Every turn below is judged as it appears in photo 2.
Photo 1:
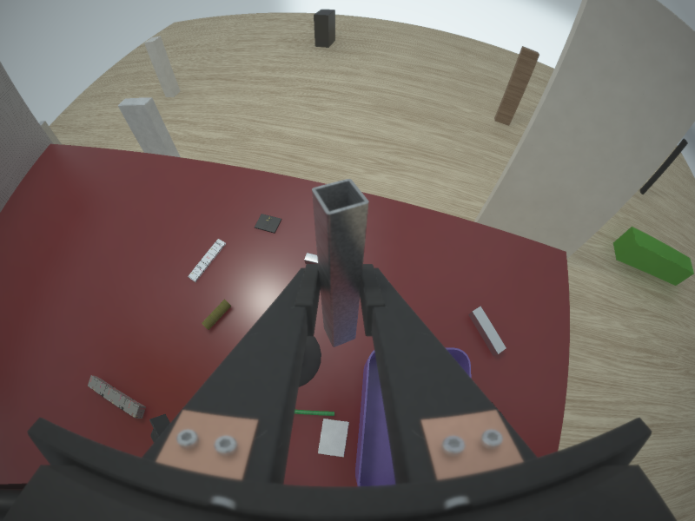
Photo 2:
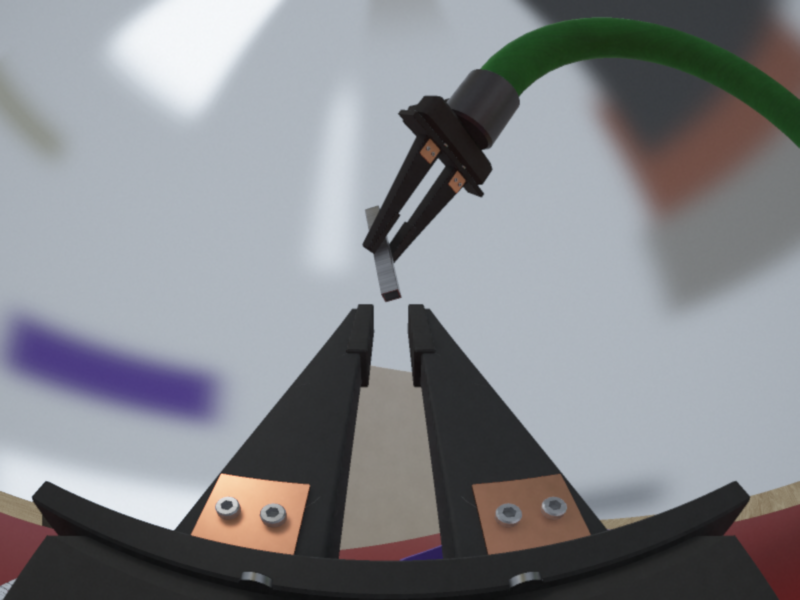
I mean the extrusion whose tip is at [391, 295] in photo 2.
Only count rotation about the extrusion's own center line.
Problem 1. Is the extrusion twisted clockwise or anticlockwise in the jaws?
clockwise
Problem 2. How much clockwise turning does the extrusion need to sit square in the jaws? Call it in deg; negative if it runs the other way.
-24
